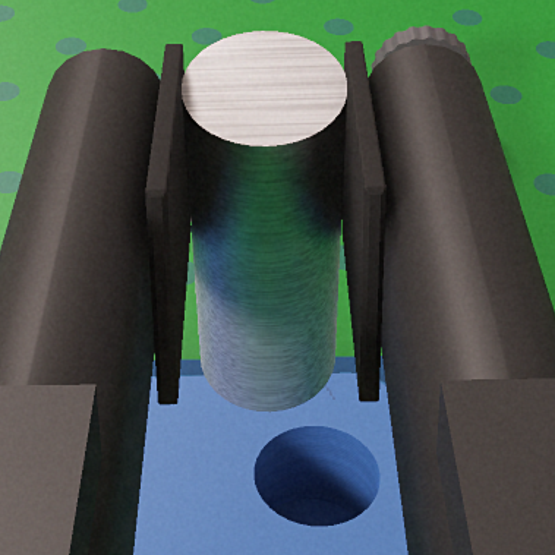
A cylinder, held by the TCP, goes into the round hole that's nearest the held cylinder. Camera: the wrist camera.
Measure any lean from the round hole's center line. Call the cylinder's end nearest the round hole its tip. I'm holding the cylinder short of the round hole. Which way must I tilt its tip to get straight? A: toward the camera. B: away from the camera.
A
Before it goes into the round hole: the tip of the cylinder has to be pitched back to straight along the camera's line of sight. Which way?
Toward the lens
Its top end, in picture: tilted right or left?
left
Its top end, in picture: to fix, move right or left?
right
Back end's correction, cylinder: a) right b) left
a
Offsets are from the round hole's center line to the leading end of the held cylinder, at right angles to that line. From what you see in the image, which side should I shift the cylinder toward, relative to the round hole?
The right
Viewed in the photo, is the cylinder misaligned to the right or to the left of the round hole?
Left
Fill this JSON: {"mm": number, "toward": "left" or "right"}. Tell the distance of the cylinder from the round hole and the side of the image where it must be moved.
{"mm": 7.4, "toward": "right"}
